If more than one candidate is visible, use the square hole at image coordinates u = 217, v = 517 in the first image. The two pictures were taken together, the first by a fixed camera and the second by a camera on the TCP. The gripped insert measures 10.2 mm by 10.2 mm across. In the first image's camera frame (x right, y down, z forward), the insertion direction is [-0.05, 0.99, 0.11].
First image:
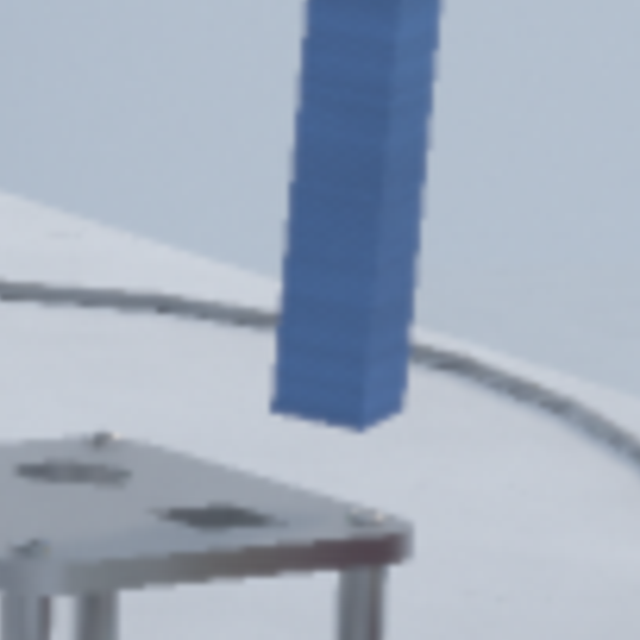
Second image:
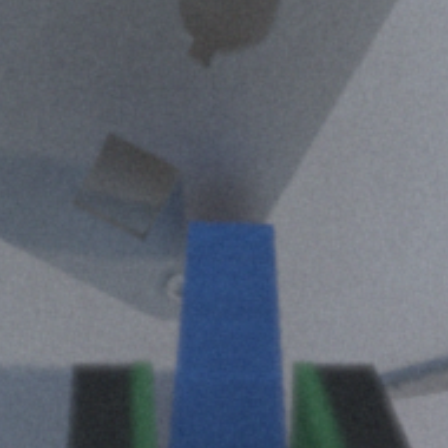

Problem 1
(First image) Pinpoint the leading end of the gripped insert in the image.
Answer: [337, 412]
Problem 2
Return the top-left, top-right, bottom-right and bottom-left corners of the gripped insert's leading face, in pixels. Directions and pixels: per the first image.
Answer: [270, 413], [314, 392], [404, 411], [361, 432]
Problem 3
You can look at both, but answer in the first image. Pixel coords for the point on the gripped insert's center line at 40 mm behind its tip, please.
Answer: [371, 26]
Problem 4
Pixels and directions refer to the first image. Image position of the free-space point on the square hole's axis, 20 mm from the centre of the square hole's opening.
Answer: [227, 319]
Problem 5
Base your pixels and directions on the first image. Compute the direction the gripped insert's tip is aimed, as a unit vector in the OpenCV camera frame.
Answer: [-0.09, 0.97, 0.21]
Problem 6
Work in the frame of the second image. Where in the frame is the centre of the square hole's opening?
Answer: [127, 187]
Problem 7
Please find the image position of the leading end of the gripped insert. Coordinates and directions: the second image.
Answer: [230, 262]
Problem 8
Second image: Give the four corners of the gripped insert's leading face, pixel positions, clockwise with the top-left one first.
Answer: [189, 221], [273, 223], [270, 301], [187, 299]
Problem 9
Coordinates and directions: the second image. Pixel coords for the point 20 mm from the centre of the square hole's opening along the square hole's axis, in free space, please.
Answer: [128, 232]
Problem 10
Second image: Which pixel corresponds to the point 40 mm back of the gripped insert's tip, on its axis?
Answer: [227, 416]
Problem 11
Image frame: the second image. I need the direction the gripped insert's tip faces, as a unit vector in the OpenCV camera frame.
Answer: [0.08, -0.40, 0.91]
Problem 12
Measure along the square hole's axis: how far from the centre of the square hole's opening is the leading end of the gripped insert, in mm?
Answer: 9.8 mm
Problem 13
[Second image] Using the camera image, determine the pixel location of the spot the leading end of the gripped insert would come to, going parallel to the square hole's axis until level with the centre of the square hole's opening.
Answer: [224, 238]
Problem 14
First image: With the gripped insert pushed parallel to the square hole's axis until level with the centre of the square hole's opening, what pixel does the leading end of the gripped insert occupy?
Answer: [332, 508]
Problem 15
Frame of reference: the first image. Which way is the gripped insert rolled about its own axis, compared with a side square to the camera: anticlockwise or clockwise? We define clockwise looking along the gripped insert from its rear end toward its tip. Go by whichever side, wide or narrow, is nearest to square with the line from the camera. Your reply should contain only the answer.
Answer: clockwise
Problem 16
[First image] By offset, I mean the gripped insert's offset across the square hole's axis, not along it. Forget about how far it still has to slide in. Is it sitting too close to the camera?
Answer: No
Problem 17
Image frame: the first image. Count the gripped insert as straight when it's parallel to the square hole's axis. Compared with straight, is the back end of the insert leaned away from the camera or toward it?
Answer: Toward the camera
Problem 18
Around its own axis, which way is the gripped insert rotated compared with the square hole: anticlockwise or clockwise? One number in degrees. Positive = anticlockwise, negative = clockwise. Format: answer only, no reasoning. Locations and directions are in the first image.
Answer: 28
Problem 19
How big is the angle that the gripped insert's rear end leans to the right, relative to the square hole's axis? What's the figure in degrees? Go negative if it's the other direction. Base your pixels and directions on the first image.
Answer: 2
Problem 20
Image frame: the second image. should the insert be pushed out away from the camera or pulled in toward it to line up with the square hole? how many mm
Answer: pulled in toward the camera, 8.6 mm
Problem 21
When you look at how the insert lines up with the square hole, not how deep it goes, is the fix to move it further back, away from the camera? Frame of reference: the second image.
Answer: No
